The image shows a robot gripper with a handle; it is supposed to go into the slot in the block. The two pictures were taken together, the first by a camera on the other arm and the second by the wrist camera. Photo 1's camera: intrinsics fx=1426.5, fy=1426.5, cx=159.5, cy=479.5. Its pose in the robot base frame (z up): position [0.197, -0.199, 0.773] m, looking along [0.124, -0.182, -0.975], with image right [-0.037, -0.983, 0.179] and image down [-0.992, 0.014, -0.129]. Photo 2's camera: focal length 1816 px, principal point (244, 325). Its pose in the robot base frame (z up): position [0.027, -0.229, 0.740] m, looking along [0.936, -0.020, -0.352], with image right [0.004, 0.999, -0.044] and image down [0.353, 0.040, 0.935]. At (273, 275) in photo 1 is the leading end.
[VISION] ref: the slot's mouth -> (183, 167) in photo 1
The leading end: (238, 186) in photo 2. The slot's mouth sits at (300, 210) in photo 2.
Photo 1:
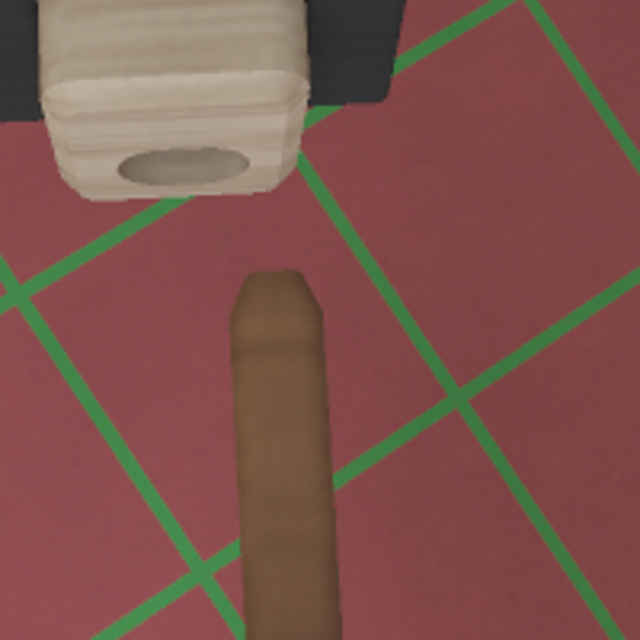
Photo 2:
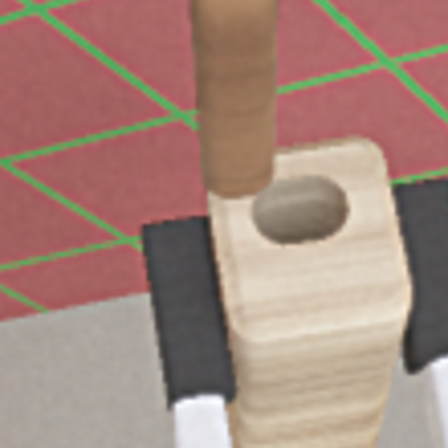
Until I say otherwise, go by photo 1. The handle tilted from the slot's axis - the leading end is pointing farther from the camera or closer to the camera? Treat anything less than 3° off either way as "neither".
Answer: neither

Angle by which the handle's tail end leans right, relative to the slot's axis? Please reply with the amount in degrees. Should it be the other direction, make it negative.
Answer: 0

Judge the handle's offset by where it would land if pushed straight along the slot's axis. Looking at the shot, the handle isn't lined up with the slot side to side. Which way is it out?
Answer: Right

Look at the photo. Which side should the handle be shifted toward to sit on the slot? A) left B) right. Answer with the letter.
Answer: A
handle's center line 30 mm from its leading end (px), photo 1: (291, 587)
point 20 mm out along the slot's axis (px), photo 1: (192, 367)
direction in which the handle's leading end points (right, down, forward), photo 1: [-0.04, -0.99, 0.15]
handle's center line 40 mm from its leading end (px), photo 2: (234, 33)
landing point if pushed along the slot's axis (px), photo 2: (238, 221)
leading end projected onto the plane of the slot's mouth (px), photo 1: (267, 161)
